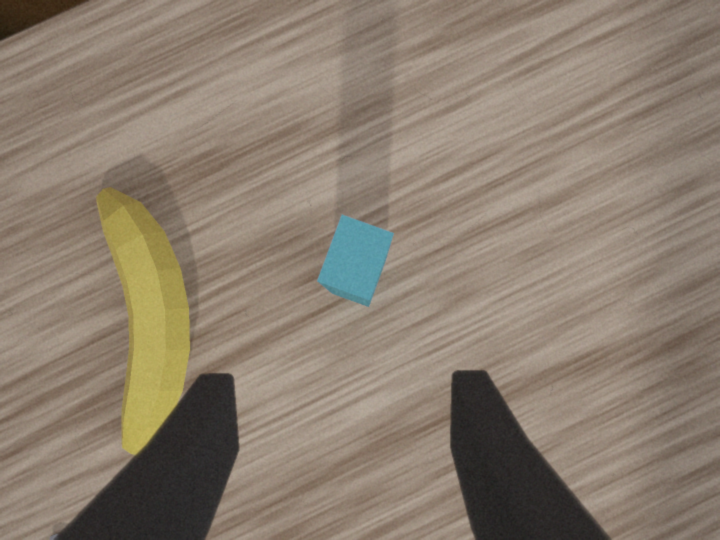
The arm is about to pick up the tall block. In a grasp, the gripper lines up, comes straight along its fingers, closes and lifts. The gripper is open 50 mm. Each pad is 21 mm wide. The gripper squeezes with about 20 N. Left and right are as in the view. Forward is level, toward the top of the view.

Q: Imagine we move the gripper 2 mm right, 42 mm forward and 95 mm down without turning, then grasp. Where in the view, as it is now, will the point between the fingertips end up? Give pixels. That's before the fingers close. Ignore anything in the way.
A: (357, 270)

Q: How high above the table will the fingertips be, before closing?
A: 53 mm

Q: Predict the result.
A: It's held firmly, and lifts cleanly.
